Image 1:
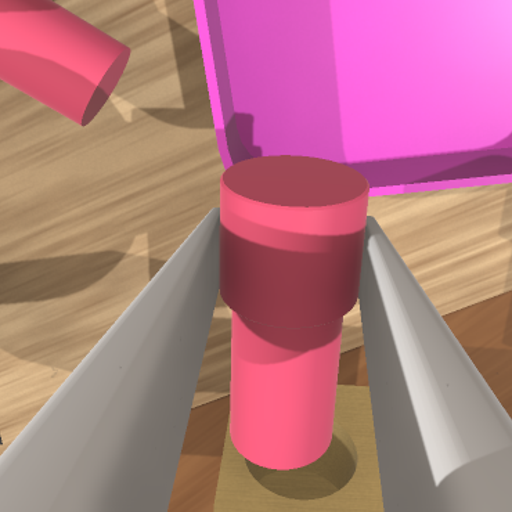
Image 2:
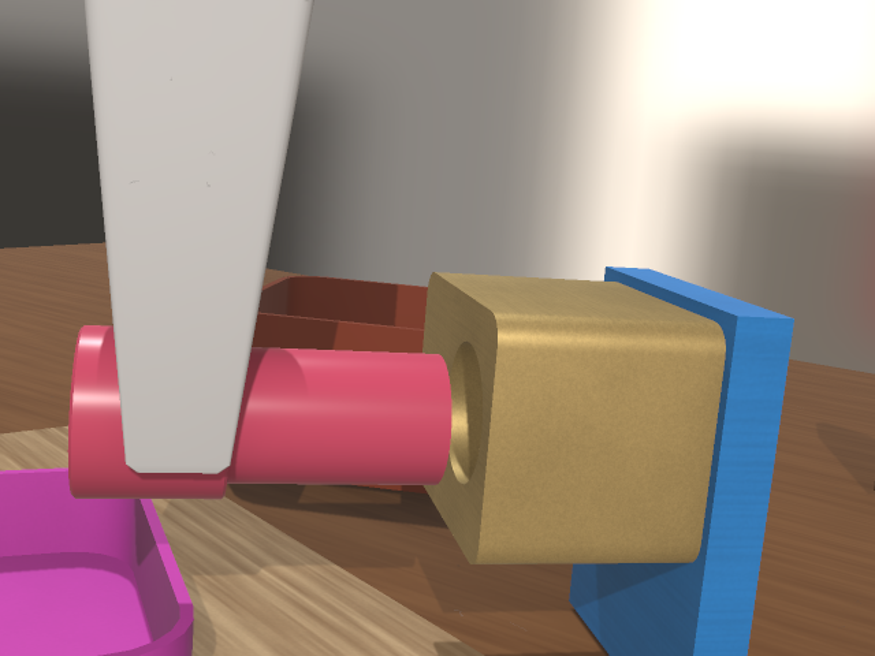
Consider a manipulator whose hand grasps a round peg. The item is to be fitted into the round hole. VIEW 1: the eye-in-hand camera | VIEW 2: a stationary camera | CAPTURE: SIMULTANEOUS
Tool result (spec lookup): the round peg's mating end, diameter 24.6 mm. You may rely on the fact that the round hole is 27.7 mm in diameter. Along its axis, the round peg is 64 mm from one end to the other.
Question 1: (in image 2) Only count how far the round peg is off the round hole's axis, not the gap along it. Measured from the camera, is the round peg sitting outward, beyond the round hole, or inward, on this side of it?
Inward

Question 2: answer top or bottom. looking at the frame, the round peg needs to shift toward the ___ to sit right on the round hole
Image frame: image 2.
top

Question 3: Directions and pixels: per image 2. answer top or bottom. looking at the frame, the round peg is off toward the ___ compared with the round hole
bottom

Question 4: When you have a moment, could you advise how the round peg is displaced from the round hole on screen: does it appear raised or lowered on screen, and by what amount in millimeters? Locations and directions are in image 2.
Lowered, 1.5 mm
